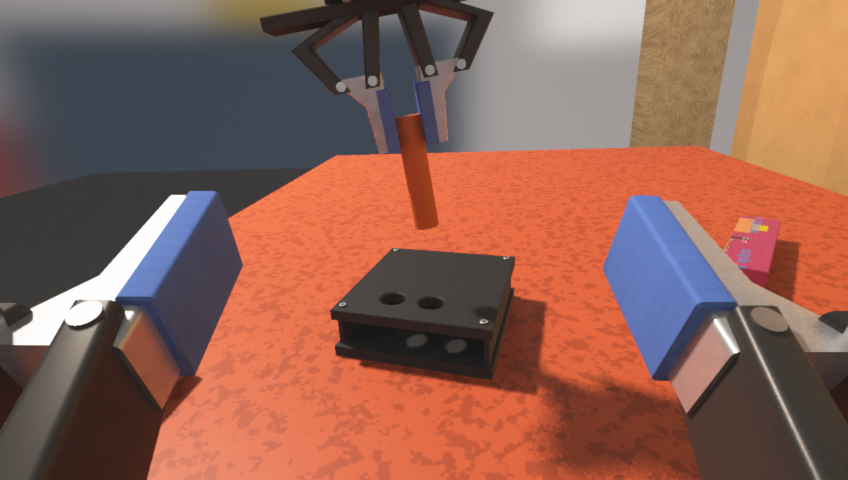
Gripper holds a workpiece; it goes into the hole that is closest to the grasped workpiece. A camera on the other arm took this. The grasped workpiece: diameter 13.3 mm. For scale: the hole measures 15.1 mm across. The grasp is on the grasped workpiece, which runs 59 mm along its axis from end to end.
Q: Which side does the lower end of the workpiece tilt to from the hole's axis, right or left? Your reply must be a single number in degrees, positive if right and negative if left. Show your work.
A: Lower end at (427, 225)
50 mm back along its center line: (410, 134)
If it were straight, that would be at (423, 132)
The difference has a component of 12.5 px left
At about 1.95 px/mm, that's 12.5 / 1.95 = 6.4 mm
Its top leans asin(6.4 / 50) = 7° that way, so its lower end points right
Answer: +7
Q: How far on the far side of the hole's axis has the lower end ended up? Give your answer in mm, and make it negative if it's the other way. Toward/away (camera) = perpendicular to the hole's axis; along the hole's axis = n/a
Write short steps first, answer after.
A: Lower end at (427, 225), hole at (431, 302)
Gap along the axis ≈ 44.8 mm
Pushed straight in, it lands at (430, 298)
Its miss has a component of 4.4 px away from the camera
Scale that way ≈ 0.81 px/mm
Offset = 4.4 / 0.81 = 5.4 mm
Answer: +5.4
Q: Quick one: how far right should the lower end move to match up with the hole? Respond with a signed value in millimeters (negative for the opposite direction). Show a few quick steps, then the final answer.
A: Lower end at (427, 225), hole at (431, 302)
Gap along the axis ≈ 44.8 mm
Pushed straight in, it lands at (430, 298)
Its miss has a component of 0.9 px left
Scale that way ≈ 1.72 px/mm
Offset = 0.9 / 1.72 = 0.5 mm
Answer: +0.5
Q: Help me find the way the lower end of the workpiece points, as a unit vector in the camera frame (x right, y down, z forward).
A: [0.18, 0.92, 0.34]
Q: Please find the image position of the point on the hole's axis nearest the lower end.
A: (428, 228)
